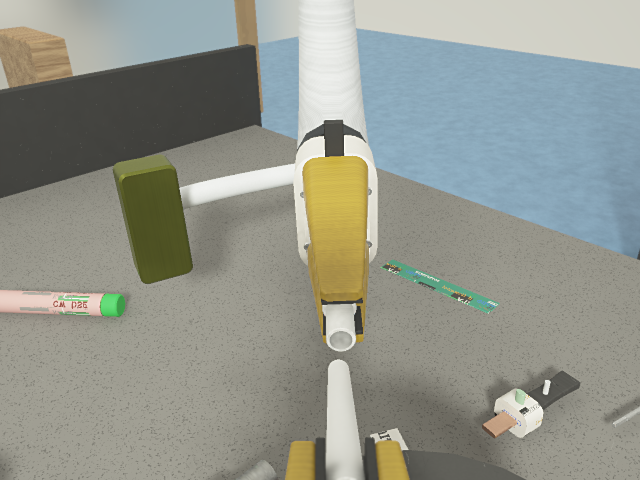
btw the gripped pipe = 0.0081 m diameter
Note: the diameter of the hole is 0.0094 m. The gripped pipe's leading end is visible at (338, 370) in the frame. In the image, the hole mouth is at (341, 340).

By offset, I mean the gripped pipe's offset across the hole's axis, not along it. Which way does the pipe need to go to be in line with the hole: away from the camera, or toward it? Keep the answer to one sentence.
It needs to go toward the camera.
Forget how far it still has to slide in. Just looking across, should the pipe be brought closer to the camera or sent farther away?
closer
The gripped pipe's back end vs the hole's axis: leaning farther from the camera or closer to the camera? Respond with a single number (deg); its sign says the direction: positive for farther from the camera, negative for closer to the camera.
-29
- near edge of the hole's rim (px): (340, 331)
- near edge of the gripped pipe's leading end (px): (338, 359)
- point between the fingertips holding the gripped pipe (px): (344, 466)
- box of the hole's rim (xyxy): [329, 331, 352, 349]
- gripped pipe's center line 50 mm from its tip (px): (340, 406)
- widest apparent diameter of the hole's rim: 23 px
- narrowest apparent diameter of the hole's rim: 18 px
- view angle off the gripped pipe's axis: 12°
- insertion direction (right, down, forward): [0.00, -0.47, 0.88]
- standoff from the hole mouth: 14.8 mm
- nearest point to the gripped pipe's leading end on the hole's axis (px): (342, 364)
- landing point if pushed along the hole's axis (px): (337, 346)
